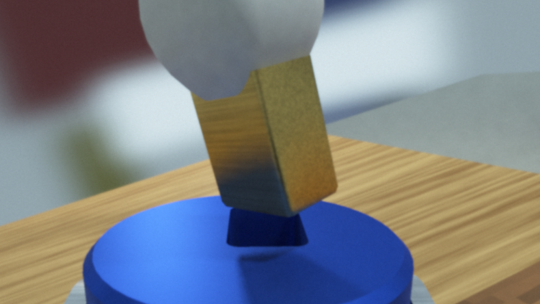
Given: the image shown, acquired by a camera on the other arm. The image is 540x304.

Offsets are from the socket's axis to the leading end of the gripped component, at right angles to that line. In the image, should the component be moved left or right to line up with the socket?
Left
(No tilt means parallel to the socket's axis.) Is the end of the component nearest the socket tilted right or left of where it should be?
right
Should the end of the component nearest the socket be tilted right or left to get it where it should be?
left
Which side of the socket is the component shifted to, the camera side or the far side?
The camera side, 6 mm.
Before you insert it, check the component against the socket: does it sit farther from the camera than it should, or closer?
Closer
